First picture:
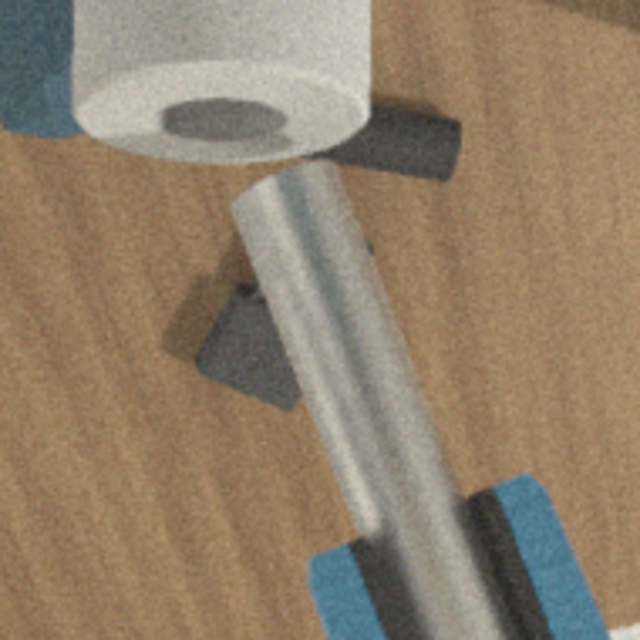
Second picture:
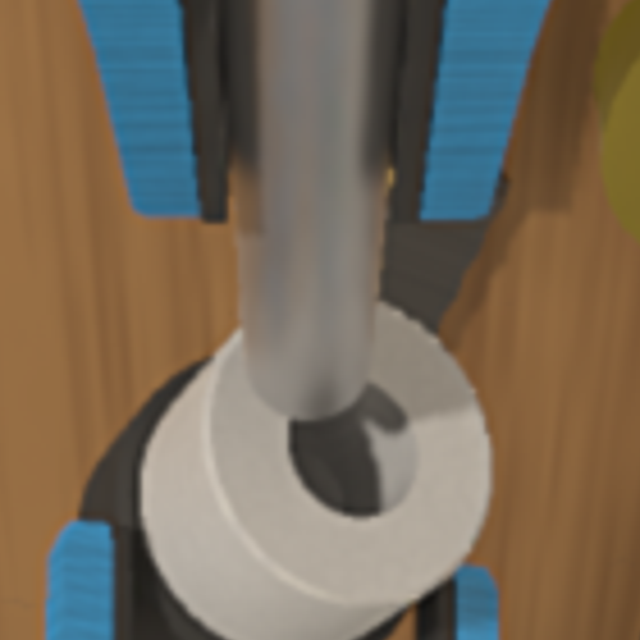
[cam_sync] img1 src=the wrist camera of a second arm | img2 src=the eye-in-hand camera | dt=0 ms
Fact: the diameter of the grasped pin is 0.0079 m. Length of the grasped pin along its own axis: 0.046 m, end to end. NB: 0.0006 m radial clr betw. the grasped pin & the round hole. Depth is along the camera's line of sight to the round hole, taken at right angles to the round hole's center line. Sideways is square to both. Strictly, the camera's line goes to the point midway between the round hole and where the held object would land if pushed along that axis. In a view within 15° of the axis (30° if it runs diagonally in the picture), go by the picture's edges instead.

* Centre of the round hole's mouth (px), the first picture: (220, 120)
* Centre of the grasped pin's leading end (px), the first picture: (282, 186)
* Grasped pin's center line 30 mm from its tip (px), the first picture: (438, 585)
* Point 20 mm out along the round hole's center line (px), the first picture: (217, 417)
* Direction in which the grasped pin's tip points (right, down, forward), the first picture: [-0.36, -0.93, 0.00]
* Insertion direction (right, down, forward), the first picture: [0.01, -1.00, -0.01]
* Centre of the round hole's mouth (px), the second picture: (353, 447)
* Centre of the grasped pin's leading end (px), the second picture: (308, 356)
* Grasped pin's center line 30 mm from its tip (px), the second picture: (311, 91)
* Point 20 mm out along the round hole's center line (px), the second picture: (501, 317)
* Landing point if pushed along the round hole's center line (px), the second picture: (287, 377)
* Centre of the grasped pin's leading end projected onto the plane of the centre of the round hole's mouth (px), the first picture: (283, 139)
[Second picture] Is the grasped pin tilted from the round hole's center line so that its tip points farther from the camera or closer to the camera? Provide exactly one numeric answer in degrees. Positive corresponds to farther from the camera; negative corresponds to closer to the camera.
+16
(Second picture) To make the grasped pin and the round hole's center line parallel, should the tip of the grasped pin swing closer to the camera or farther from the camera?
Closer
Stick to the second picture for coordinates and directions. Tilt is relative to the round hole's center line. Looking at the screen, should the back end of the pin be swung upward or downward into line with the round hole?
downward
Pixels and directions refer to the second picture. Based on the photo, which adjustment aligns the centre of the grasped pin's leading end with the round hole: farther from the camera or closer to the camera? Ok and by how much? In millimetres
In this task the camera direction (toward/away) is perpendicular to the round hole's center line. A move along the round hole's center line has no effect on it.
Farther, 0.4 mm
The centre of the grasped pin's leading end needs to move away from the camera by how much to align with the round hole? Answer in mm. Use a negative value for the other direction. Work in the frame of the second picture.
+0.4
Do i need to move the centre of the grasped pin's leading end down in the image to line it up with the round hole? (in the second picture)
Yes
